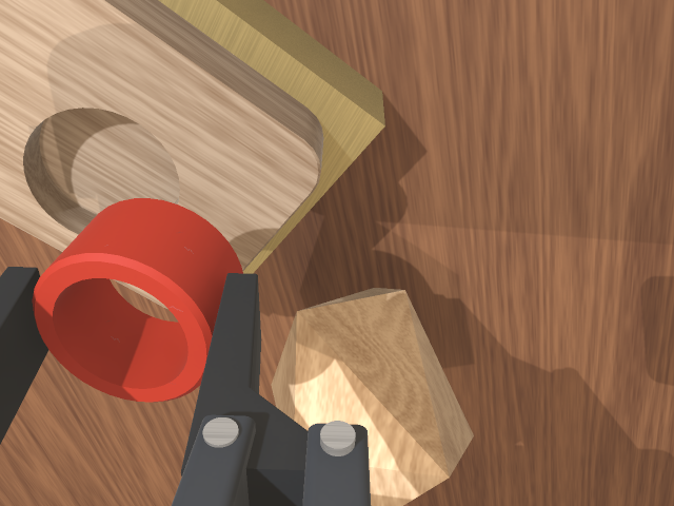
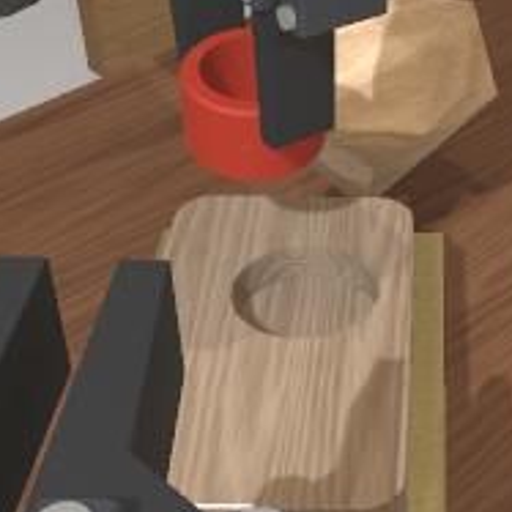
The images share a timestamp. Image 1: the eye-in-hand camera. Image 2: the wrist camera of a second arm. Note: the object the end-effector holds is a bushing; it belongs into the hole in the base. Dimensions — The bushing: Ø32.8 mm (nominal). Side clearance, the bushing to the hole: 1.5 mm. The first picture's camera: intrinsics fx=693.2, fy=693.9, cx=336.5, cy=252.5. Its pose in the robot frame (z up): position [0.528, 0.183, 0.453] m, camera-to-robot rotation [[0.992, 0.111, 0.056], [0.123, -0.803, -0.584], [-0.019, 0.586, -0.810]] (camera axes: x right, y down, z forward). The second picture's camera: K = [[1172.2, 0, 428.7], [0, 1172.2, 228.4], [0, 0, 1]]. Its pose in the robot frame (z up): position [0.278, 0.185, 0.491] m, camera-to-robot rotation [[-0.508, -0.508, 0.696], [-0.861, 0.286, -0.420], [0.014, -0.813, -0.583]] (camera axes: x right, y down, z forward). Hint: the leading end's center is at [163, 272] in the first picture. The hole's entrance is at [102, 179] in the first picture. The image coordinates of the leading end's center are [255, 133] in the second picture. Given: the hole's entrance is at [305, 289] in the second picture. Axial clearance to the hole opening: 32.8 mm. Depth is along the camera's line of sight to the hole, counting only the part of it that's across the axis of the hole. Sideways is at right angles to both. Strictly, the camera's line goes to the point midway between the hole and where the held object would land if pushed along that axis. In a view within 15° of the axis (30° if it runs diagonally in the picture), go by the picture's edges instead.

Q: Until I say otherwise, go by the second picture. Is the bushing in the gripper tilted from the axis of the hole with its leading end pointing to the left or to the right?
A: Left

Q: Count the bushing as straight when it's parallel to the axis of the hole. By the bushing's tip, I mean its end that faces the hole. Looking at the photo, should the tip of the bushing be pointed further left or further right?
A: It should be pointed further right.

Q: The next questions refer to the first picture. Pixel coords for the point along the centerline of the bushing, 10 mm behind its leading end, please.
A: [142, 303]

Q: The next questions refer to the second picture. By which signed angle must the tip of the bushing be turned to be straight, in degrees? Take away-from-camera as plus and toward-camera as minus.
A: -9°

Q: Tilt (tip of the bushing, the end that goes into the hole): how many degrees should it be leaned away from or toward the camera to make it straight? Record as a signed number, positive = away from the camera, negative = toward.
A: -9°

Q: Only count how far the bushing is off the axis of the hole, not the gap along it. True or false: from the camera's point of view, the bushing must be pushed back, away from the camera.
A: False

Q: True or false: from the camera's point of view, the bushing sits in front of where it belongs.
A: False

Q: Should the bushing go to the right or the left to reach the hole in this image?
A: The right

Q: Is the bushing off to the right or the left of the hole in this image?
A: The left

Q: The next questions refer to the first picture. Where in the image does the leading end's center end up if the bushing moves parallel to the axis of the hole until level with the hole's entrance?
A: [194, 186]

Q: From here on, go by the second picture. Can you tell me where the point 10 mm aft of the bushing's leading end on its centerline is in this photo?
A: [254, 100]

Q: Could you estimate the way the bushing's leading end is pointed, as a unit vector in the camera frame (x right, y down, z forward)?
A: [-0.07, 0.71, 0.70]

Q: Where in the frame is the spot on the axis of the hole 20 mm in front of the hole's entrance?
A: [301, 221]

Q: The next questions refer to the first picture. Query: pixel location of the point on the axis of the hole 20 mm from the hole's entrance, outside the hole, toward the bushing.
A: [74, 227]

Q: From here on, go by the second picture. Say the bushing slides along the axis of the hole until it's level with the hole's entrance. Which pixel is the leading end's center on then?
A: [265, 245]

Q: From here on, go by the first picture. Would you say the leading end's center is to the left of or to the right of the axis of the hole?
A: Right
